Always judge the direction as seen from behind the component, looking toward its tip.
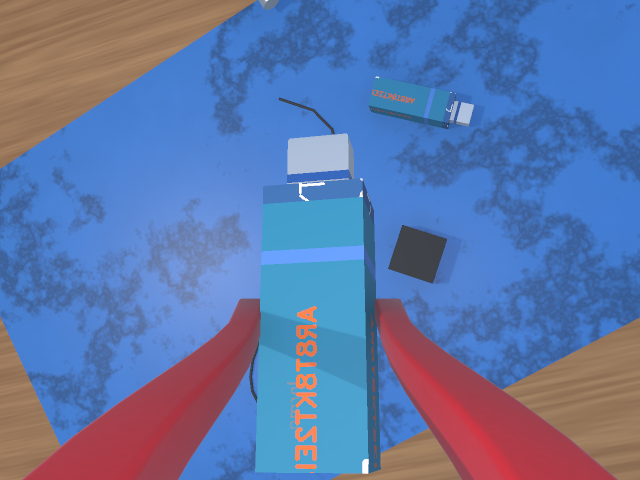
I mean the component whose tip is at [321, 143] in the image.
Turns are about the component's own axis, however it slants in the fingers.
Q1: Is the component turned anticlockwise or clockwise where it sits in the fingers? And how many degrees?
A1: anticlockwise, 11°
